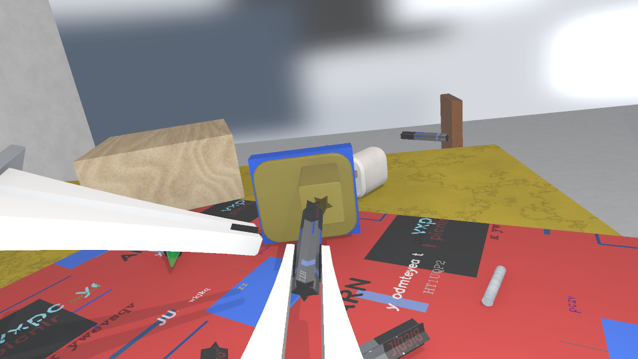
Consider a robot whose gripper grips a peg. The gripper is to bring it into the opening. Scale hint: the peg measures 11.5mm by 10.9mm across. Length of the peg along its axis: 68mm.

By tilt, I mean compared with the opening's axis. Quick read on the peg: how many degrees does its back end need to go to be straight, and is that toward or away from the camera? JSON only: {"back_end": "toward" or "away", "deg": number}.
{"back_end": "toward", "deg": 6.1}
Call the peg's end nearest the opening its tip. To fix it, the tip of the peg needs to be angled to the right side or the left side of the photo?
It needs to be angled to the left side.
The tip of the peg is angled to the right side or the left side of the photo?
It is angled to the right side.
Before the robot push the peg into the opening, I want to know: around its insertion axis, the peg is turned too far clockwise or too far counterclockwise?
Too far clockwise
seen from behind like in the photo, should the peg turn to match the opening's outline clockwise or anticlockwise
anticlockwise
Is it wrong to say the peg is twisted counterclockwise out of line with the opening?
Yes
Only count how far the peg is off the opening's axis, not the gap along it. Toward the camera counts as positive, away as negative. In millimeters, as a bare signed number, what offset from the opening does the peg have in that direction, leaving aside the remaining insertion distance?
-0.9
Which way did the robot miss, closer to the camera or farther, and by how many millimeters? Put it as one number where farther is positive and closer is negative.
+0.9 mm
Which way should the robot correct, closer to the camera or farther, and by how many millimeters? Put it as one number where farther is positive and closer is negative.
-0.9 mm
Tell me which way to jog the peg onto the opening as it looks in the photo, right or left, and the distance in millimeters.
Right, 5.0 millimeters
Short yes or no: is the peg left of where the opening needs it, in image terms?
Yes
